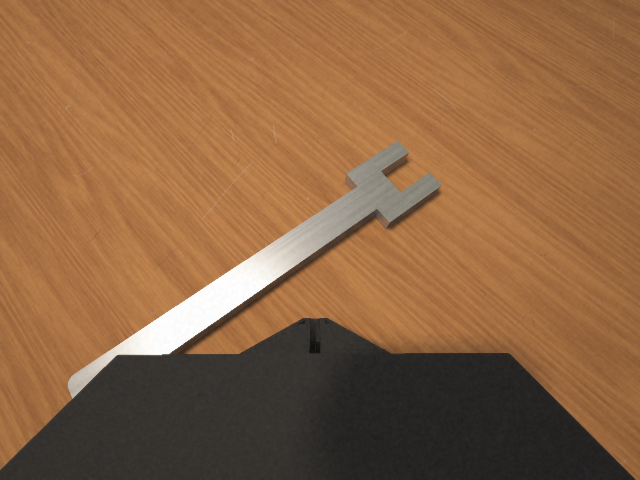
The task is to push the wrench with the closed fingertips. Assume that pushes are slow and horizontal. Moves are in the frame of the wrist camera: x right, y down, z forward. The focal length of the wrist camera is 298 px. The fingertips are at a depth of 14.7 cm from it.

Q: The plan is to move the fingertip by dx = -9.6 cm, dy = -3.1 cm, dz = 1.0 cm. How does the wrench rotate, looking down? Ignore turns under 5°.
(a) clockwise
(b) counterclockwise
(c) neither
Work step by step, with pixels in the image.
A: The push goes from (315, 328) to (134, 264).
In the image, it goes mostly left.
The center of mass is at (287, 254).
The push's line passes below the center of mass.
Pushing left, below the center of mass, turns it clockwise.
Answer: a

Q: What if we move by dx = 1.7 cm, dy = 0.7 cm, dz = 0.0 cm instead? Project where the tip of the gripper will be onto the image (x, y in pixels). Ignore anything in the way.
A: (350, 343)
